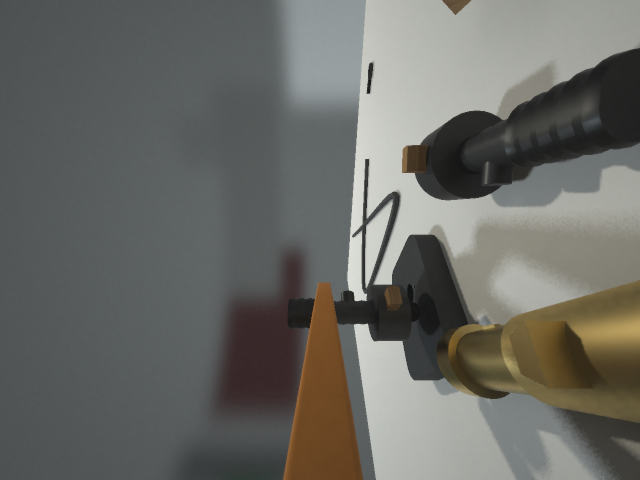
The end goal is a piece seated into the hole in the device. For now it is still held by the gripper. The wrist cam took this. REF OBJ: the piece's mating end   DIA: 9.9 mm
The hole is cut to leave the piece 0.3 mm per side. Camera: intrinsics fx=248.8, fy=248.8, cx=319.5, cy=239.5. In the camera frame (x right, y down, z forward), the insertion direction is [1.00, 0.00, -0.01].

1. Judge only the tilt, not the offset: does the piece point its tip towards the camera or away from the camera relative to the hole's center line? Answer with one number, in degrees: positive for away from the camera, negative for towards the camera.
1.5
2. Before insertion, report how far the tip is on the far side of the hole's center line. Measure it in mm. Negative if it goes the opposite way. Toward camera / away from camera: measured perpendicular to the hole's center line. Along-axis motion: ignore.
-15
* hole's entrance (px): (409, 293)
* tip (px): (416, 311)
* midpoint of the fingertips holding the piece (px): (324, 304)
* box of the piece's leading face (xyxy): [413, 303, 419, 319]
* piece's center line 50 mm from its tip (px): (318, 312)
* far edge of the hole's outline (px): (406, 293)
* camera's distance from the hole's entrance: 15.6 cm
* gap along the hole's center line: 3 mm
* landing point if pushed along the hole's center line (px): (421, 311)
